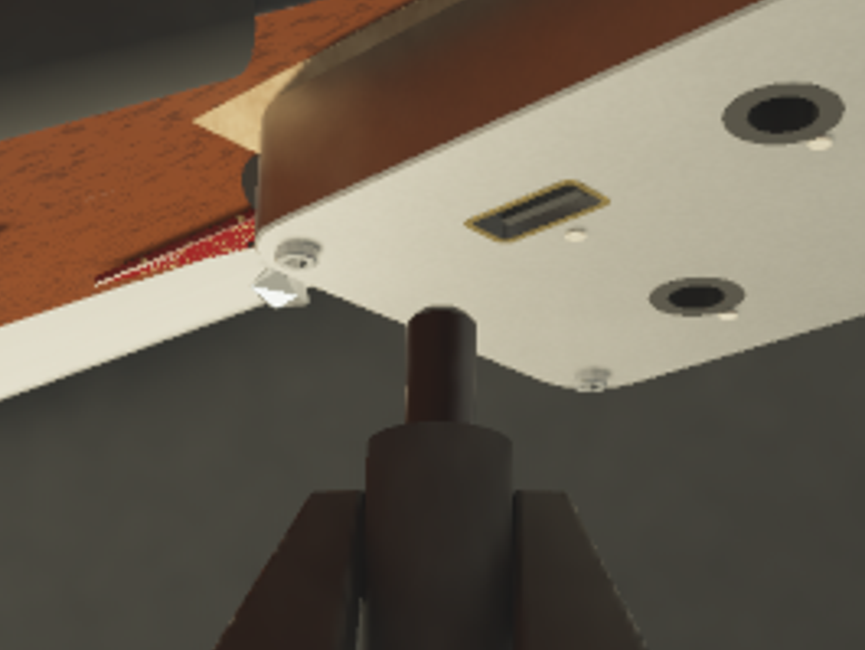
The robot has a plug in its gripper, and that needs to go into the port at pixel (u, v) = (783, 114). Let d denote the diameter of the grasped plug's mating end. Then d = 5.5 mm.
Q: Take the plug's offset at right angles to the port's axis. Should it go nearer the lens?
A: No

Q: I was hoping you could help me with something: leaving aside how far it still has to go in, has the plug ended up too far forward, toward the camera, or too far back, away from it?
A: forward

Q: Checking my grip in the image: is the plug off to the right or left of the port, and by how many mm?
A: Left, 28 mm
